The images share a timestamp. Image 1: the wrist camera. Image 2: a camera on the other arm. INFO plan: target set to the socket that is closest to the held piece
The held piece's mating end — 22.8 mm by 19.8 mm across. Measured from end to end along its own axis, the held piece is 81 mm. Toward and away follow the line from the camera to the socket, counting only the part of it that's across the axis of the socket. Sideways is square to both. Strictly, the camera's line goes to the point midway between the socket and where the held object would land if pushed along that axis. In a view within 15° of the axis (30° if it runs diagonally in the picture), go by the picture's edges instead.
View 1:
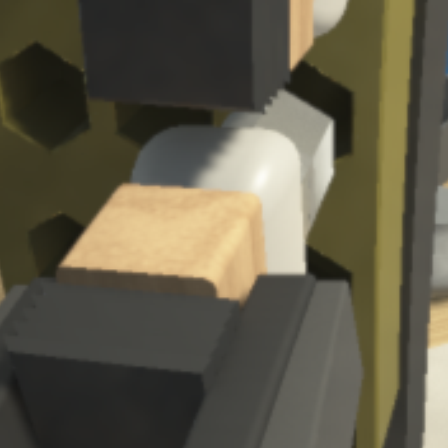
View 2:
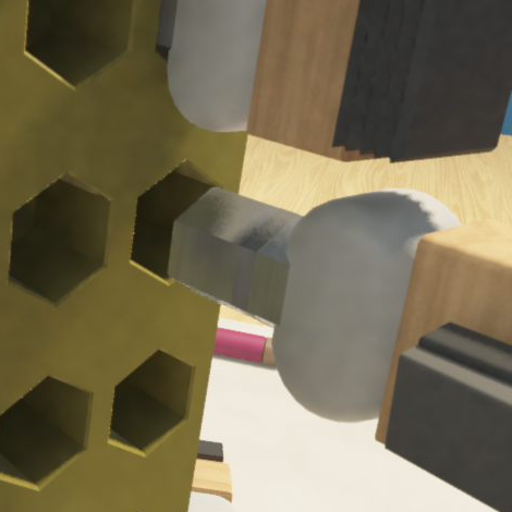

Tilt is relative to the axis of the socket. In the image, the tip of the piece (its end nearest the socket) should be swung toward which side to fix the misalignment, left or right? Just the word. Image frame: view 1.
right
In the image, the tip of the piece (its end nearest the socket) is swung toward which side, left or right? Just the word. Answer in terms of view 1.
left
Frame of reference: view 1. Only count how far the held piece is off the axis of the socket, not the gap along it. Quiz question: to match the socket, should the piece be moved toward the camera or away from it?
Toward it
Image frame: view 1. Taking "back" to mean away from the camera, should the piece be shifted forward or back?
forward
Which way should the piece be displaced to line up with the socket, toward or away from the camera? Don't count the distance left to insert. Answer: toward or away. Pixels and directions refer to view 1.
toward
